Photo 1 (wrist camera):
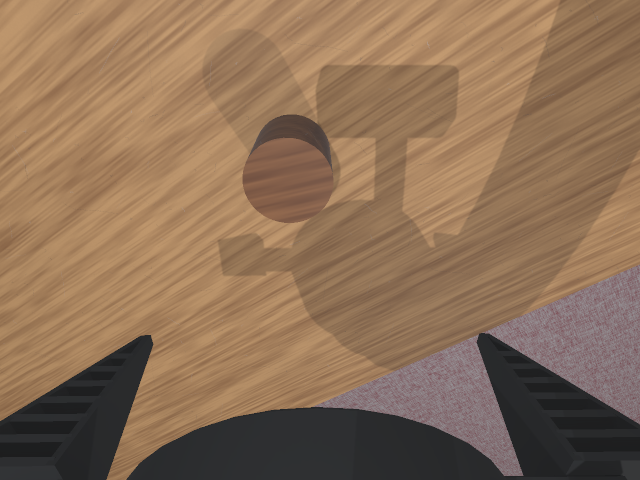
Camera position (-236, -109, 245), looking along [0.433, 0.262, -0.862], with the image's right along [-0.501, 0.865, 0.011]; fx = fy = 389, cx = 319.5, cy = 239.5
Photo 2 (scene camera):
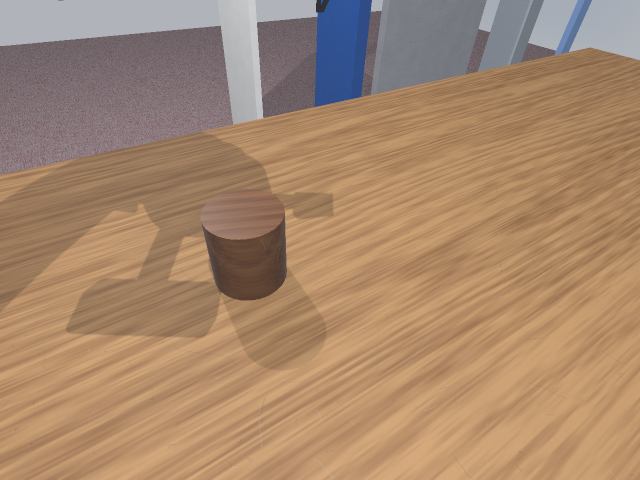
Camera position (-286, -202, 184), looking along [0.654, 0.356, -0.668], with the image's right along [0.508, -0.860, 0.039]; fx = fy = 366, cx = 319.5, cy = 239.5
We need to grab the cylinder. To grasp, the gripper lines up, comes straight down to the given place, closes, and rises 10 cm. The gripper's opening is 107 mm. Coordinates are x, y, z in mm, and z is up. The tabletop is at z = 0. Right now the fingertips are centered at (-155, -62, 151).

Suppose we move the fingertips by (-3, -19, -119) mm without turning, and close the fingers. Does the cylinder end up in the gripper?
Yes

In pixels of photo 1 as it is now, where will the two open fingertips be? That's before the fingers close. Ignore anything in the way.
(195, 174) and (380, 173)

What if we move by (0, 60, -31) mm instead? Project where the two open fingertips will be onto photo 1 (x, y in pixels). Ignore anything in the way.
(312, 337) and (555, 336)

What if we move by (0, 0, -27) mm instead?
(176, 289) and (452, 287)

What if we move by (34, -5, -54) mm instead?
(160, 299) and (382, 298)

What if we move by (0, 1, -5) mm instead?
(161, 330) and (475, 328)

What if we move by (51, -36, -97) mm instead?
(123, 250) and (309, 250)

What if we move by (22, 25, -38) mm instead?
(221, 329) and (456, 328)

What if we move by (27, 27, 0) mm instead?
(199, 411) and (483, 409)

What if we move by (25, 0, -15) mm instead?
(145, 352) and (420, 351)
